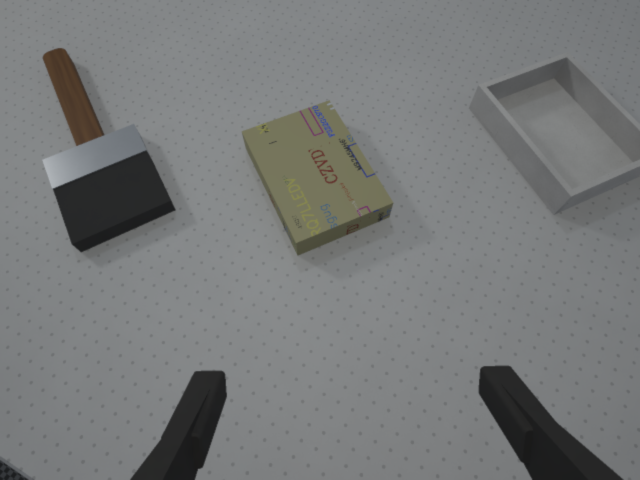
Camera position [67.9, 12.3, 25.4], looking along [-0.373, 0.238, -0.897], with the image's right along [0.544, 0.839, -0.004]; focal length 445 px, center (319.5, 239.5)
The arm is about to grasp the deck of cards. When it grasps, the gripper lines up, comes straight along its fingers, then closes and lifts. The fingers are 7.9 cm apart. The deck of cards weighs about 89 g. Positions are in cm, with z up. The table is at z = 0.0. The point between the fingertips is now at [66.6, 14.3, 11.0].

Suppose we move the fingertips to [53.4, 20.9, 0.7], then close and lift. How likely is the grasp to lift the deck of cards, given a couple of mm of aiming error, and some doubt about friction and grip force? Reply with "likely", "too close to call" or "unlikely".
unlikely

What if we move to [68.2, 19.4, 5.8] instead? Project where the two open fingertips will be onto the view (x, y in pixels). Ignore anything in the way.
[371, 368] and [554, 365]

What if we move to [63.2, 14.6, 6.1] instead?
[218, 329] and [397, 326]
